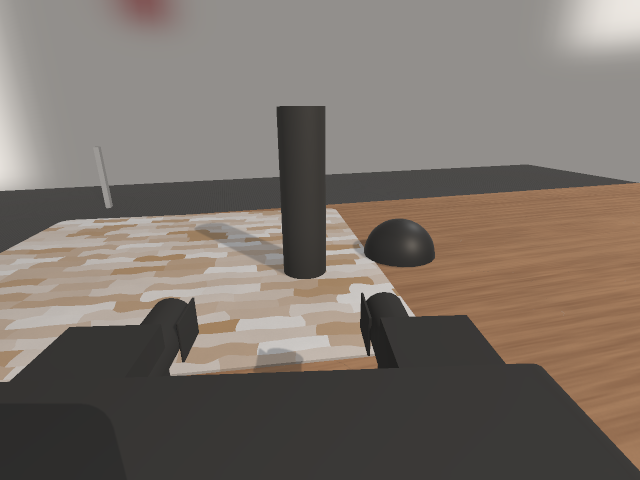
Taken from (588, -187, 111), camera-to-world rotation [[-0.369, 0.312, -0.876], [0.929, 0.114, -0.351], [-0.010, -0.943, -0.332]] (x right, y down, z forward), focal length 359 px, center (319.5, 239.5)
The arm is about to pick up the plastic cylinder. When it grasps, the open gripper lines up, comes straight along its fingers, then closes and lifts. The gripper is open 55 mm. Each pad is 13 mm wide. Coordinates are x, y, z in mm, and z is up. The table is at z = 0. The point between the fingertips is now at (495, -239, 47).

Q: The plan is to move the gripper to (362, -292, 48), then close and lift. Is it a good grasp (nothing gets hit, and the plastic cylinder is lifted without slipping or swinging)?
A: Yes.

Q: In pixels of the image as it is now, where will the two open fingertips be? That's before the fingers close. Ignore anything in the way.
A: (262, 207) and (339, 205)

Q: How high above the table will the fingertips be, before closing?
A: 48 mm
